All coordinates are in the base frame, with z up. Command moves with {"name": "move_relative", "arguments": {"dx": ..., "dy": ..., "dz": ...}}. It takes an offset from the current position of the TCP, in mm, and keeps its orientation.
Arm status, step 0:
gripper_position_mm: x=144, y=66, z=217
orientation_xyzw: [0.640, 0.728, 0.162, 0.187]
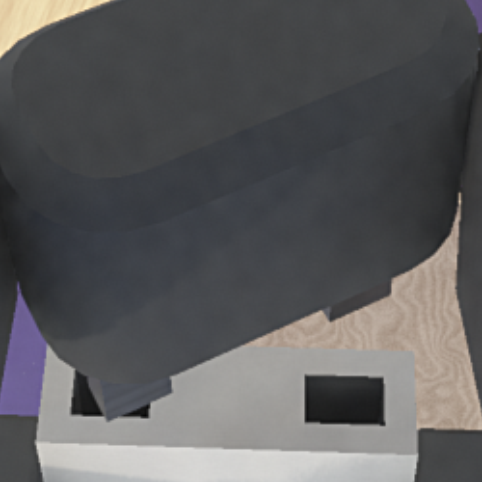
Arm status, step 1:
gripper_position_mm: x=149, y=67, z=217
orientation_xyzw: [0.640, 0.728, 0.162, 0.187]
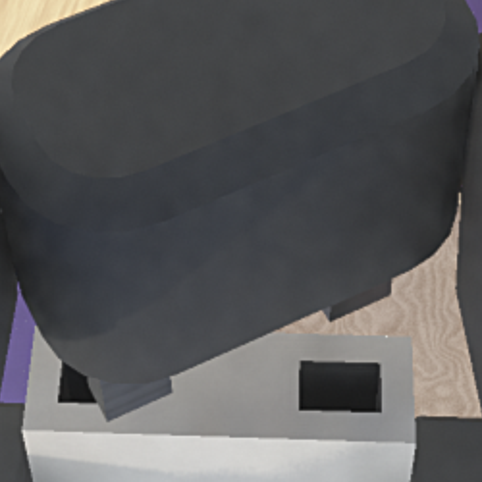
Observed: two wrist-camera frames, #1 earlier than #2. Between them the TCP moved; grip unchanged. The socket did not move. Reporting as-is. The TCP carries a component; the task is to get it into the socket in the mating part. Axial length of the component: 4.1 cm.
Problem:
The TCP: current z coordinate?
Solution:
217 mm
